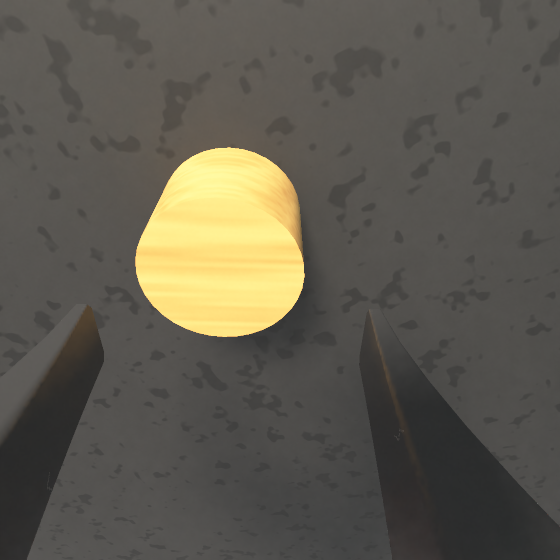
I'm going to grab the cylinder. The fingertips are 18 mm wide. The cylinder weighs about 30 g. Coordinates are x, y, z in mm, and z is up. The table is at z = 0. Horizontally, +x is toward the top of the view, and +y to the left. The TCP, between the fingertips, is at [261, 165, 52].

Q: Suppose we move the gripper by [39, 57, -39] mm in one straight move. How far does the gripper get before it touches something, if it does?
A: About 40 mm

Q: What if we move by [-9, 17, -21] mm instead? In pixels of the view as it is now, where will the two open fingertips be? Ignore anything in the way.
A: [70, 304] and [289, 308]

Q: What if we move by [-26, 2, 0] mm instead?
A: [113, 404] and [345, 408]

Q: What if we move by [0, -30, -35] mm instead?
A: [240, 250] and [448, 254]

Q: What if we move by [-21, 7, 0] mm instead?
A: [90, 391] and [328, 394]

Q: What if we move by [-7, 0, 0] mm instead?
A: [104, 352] and [359, 356]

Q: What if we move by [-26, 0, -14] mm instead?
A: [134, 366] and [346, 369]
